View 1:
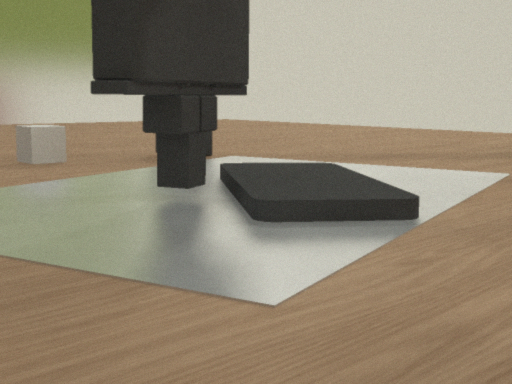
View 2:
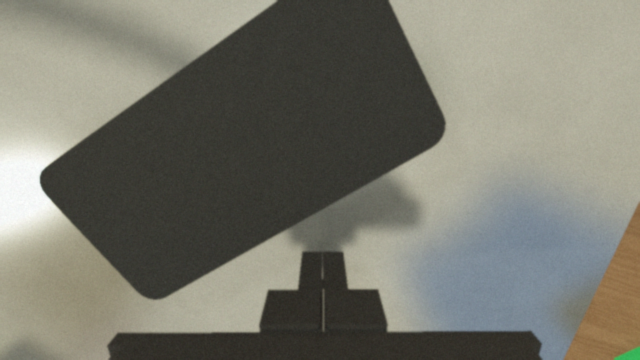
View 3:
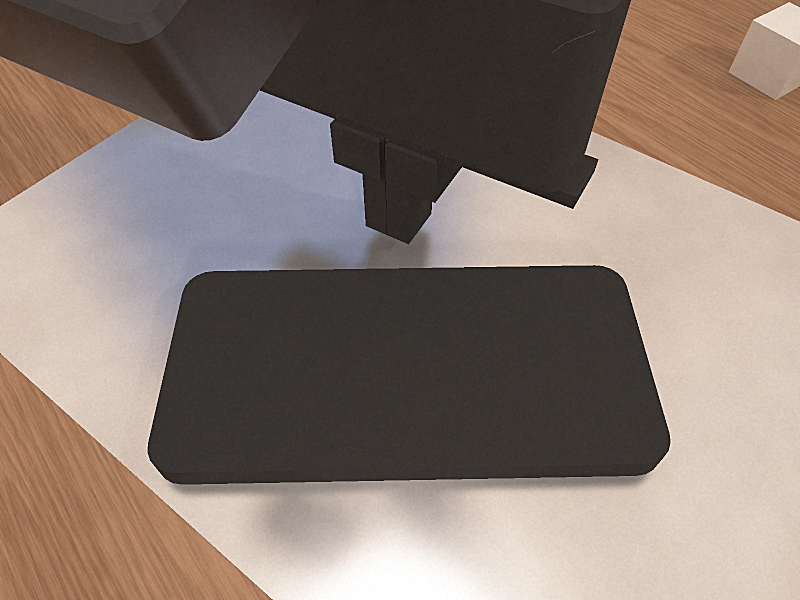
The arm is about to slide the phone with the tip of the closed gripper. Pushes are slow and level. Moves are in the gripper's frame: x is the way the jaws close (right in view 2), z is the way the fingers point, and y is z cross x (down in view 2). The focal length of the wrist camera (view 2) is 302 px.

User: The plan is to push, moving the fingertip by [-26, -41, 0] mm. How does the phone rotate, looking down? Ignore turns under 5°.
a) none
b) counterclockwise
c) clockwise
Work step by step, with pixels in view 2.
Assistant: The push goes from [322, 268] to [263, 187].
In view 2, it goes mostly up.
The center of mass is at [238, 154].
The push's line passes through the center of mass.
Pushing up, through the center of mass, slides it with almost no turn.
Answer: a

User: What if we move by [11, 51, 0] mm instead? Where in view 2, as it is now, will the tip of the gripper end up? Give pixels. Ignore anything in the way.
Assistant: [343, 350]
